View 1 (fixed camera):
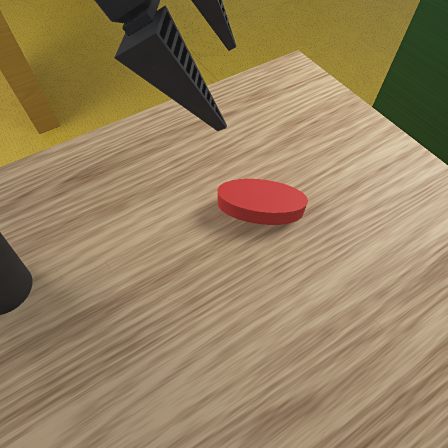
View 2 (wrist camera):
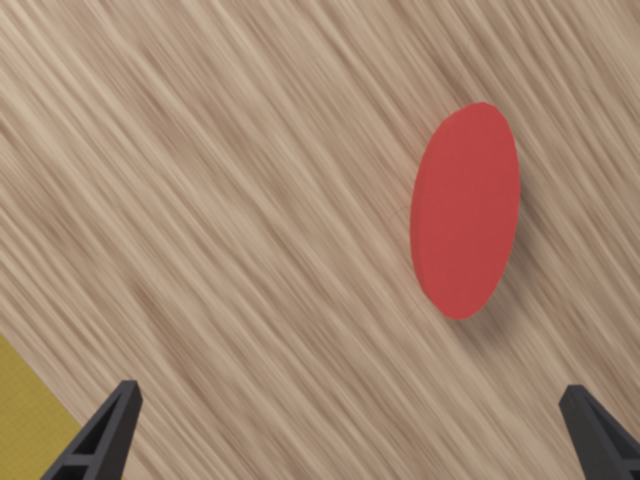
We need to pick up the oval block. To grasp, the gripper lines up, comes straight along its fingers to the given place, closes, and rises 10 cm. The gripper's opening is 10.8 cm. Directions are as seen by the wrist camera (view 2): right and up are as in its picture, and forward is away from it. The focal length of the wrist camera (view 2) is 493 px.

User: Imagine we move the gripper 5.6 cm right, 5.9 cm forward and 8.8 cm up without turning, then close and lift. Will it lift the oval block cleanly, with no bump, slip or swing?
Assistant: No
